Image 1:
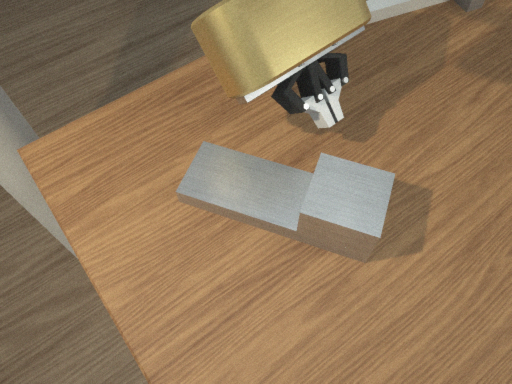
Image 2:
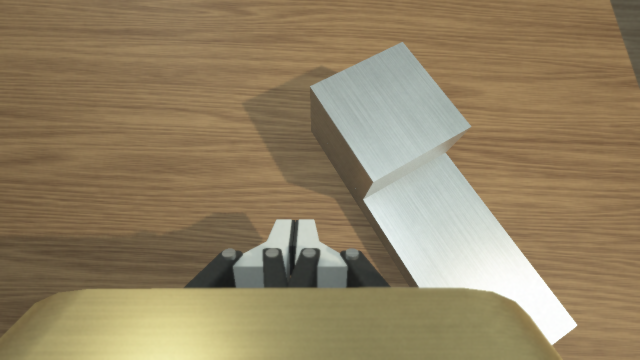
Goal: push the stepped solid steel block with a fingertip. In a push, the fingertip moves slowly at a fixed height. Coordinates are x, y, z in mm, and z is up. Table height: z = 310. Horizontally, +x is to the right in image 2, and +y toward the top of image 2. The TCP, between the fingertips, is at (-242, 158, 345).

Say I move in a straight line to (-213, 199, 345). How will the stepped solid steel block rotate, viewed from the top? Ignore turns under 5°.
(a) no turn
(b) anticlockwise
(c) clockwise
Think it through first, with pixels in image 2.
The push goes from (295, 234) to (359, 148).
In image 2, it goes mostly up.
The center of mass is at (408, 178). Projected to the push's height, it's at (419, 166).
The push's line passes left of the center of mass.
Pushing up, left of the center of mass, turns it clockwise.
Answer: c

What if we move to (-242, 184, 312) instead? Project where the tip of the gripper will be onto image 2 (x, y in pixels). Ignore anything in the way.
(300, 197)
